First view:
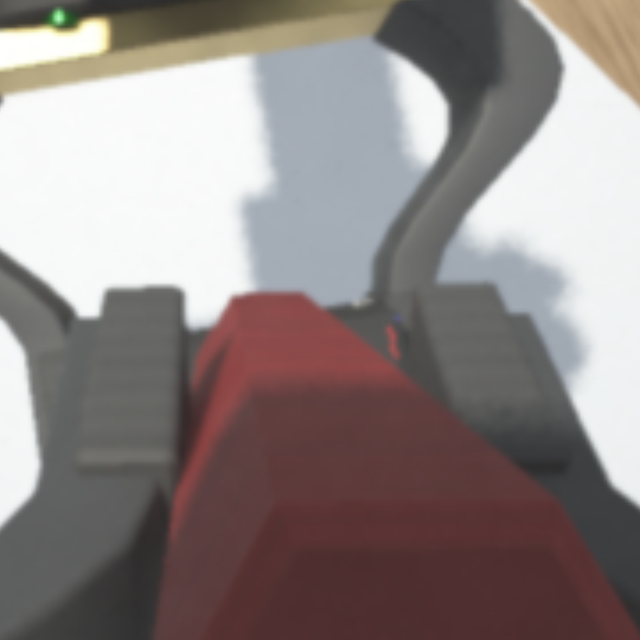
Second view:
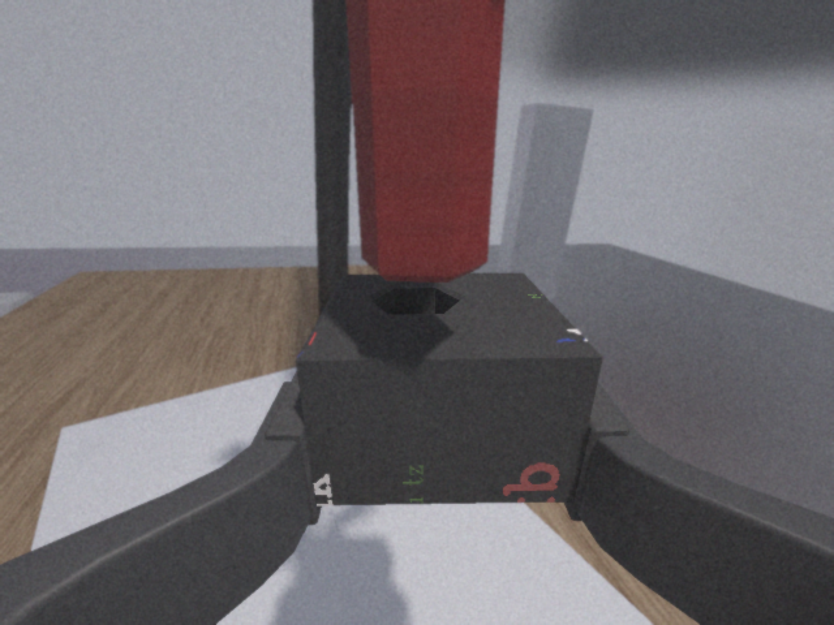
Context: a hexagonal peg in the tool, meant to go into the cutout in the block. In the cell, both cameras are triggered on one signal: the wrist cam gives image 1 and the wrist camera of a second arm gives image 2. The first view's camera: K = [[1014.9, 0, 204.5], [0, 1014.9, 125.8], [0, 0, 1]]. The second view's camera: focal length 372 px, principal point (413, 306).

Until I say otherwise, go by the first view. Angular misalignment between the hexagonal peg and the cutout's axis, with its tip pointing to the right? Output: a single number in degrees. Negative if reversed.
0

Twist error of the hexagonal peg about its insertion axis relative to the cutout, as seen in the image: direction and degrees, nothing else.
clockwise 9°

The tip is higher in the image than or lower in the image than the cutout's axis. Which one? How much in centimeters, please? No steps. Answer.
higher, 1.88 cm

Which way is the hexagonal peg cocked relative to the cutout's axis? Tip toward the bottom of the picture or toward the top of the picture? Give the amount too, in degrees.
up, 1°

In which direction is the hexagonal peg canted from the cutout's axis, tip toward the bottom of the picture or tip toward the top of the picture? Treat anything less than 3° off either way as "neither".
neither
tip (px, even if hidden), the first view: (268, 353)
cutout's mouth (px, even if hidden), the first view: (295, 496)
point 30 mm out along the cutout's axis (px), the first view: (319, 573)
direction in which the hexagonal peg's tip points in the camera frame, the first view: [0.01, 0.09, 1.00]
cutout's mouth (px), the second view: (415, 296)
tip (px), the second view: (423, 267)
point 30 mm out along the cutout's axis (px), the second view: (414, 120)
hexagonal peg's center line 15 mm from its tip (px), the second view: (423, 142)
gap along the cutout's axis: 1.14 cm
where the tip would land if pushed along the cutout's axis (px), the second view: (422, 345)
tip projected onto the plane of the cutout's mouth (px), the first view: (263, 344)

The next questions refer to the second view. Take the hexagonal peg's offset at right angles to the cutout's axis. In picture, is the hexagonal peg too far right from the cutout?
Yes

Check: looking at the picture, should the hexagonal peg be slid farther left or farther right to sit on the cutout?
Farther left
